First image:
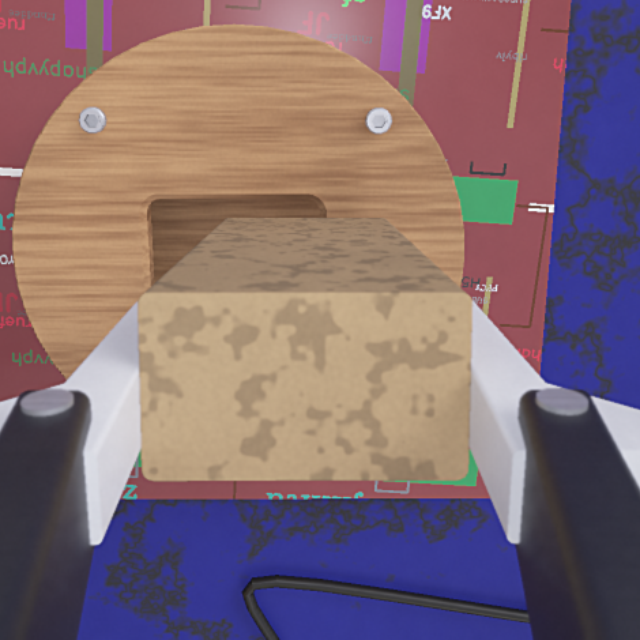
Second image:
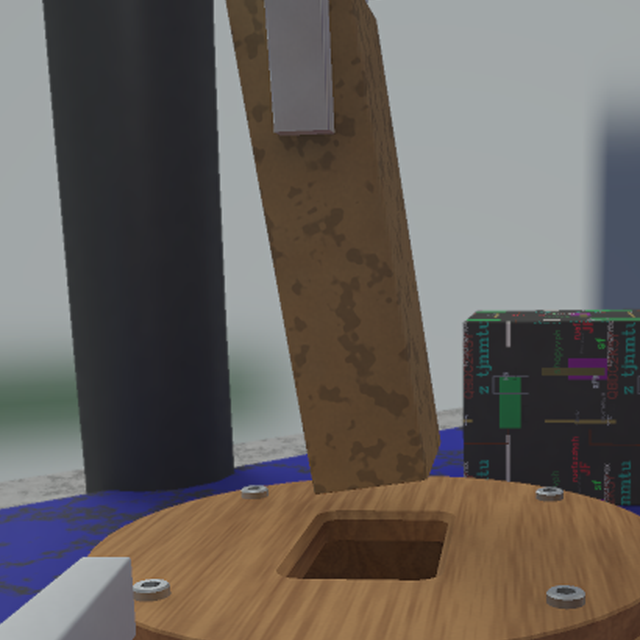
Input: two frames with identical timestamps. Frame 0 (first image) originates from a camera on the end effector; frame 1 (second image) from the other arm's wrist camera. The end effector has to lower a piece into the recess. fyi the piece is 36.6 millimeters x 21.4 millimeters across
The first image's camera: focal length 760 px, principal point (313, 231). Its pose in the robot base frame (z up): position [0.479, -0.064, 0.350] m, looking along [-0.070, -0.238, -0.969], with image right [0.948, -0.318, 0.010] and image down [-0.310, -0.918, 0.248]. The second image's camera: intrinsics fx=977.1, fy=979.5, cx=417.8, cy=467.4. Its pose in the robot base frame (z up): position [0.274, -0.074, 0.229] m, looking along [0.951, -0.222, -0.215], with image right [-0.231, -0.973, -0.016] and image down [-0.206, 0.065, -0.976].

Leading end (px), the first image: (305, 265)
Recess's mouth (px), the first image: (234, 253)
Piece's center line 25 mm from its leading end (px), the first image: (305, 285)
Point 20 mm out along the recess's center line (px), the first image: (225, 279)
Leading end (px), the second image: (382, 466)
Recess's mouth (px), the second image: (373, 541)
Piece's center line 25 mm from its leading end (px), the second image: (362, 342)
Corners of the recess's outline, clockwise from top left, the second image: (326, 512), (449, 513), (433, 577), (281, 575)
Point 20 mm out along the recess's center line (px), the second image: (370, 435)
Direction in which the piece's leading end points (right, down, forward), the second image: [0.15, 0.97, 0.20]
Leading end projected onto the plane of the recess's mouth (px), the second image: (383, 516)
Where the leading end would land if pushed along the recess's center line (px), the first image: (305, 252)

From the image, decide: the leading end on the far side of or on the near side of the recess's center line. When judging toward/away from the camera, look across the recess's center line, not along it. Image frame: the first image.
Near side

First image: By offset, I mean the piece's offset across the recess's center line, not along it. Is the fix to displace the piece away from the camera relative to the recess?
Yes

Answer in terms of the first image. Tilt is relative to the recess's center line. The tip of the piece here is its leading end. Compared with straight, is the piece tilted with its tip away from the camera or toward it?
It's tilted with its tip away from the camera.

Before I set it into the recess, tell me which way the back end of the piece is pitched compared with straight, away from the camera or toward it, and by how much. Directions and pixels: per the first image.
Toward the camera by 8°

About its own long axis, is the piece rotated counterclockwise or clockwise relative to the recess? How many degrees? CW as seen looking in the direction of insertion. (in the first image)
0 deg

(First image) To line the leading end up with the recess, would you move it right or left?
Left

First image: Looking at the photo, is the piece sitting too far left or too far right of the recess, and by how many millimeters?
Too far right, 16.7 mm

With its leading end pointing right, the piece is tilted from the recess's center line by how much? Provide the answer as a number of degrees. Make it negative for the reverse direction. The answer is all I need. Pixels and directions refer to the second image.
+8

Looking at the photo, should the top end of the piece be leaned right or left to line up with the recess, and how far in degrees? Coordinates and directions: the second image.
Right, 8°
